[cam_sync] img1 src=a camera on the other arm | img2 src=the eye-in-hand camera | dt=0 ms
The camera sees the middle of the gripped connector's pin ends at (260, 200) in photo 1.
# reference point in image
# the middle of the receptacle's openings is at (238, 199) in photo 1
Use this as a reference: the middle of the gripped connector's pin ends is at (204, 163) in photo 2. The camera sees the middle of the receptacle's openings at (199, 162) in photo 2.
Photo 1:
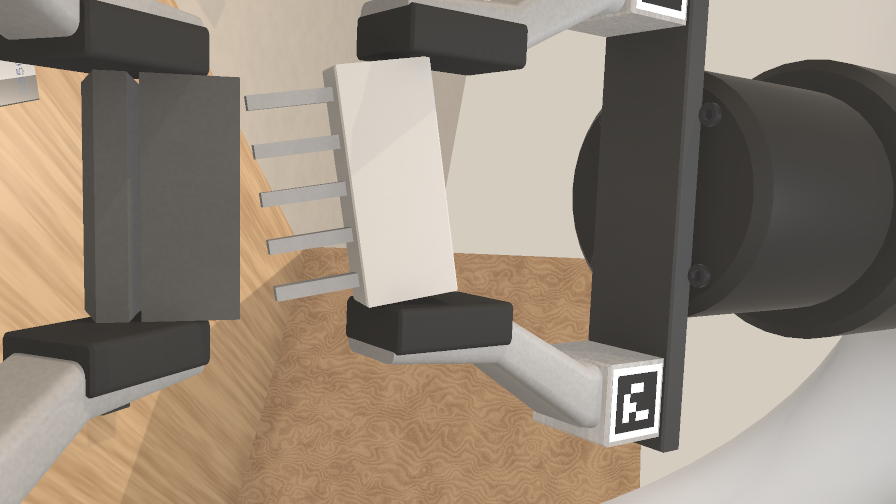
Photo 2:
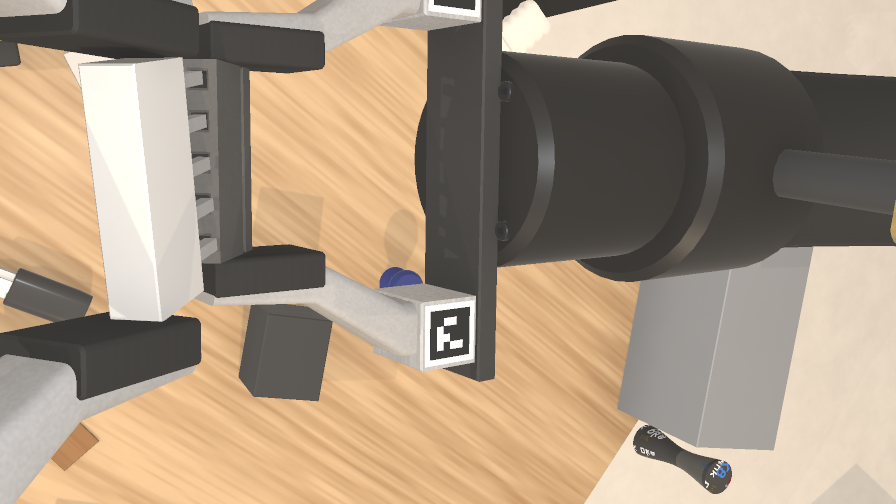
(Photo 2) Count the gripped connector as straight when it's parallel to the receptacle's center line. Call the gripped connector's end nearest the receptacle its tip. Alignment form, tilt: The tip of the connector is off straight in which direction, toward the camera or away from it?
The tip is off straight by 6° toward the camera.
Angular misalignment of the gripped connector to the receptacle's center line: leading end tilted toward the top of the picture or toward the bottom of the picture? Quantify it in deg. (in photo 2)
8 degrees up
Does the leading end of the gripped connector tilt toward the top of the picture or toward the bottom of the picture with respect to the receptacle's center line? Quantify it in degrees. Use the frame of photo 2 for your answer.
8 degrees up
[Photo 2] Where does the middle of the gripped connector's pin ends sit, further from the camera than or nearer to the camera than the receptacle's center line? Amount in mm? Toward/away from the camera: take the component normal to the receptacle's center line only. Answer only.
2.1 mm nearer
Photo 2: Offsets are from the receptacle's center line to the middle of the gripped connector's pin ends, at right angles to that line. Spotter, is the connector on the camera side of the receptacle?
Yes
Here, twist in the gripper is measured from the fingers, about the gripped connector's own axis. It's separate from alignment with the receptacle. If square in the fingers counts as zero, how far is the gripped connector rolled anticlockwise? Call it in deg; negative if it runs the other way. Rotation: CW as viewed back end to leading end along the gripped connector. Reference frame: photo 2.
0
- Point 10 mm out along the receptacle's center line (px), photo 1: (299, 200)
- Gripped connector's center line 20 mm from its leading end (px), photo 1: (375, 183)
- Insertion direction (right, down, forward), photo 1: [-0.96, 0.00, -0.28]
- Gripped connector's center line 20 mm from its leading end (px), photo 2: (154, 183)
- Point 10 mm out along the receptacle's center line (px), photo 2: (180, 163)
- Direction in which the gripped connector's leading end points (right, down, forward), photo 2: [0.14, -0.28, 0.95]
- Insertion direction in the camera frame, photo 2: [0.06, -0.13, 0.99]
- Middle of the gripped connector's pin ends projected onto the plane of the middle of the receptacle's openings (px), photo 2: (210, 162)
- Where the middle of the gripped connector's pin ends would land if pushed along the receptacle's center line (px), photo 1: (239, 199)
